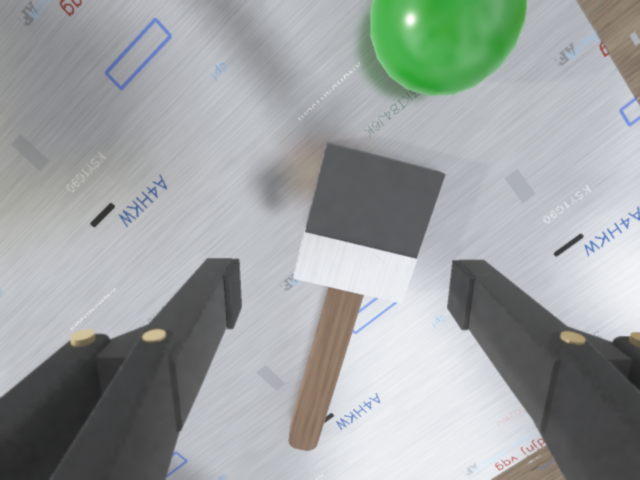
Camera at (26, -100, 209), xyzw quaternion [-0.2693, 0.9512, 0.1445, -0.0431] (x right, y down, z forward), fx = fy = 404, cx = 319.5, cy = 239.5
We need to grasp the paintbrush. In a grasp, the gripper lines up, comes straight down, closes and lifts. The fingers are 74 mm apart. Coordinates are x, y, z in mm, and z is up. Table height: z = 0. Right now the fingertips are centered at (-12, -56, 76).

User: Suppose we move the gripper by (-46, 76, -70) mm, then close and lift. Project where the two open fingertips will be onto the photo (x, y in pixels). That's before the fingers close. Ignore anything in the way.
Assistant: (270, 375) and (396, 376)

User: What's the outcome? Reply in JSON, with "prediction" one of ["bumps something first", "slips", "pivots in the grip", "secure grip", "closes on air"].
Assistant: {"prediction": "secure grip"}
